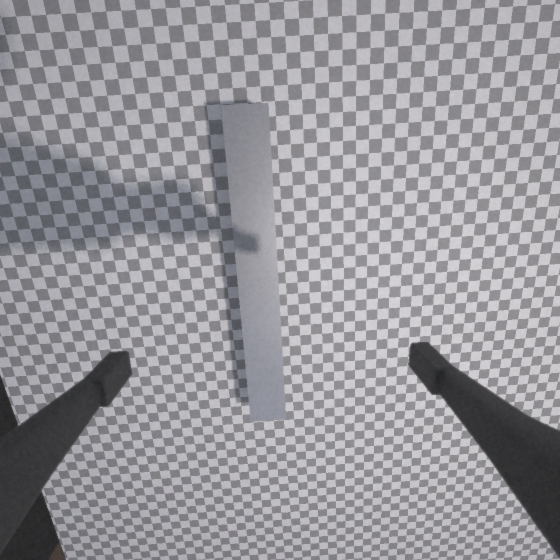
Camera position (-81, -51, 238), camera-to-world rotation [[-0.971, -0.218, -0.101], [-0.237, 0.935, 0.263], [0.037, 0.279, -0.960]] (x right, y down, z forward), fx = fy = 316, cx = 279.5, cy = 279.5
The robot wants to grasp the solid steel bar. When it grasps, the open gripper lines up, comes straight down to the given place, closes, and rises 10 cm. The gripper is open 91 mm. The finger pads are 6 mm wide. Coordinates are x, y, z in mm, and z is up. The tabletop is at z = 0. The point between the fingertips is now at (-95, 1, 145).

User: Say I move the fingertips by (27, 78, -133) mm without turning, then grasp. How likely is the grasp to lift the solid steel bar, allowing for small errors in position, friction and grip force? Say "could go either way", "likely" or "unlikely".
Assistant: unlikely

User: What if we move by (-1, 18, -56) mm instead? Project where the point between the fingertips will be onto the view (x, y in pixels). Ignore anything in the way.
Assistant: (264, 332)

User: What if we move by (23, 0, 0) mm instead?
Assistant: (202, 344)
